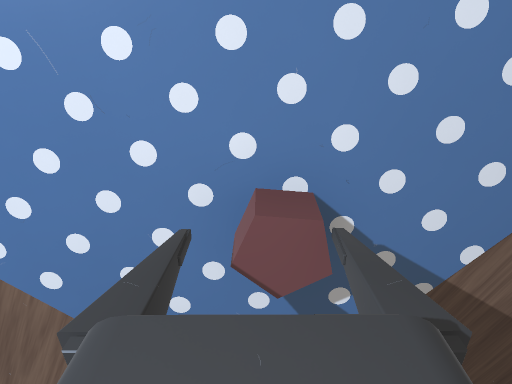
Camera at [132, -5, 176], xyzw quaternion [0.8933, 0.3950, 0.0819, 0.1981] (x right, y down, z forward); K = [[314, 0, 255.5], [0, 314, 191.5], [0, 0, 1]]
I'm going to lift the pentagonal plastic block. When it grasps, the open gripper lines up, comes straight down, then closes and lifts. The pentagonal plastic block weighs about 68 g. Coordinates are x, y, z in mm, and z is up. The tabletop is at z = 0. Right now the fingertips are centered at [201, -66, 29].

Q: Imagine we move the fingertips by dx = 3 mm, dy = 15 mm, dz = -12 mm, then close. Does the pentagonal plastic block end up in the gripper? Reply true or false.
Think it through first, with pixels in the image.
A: Open fingertips: [217, 210] and [351, 209]
Their height above the table: 17 mm
Way in: clear.
The fingers overlap it by 18 mm from their tips.
Width at the pads: 40 mm
Once gripped, the pads press on it about 20° from head-on.
Weight: about 68 g
Center of mass: [281, 239], 20 mm horizontally from the middle of where it's gripped
The pads can hold that.
Answer: true

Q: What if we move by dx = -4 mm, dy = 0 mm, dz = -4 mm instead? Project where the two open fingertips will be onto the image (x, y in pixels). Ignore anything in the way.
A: [187, 225] and [326, 224]

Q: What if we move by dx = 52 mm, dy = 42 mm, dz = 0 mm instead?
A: [310, 248] and [448, 247]

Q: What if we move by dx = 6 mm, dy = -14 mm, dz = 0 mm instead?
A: [182, 254] and [318, 253]
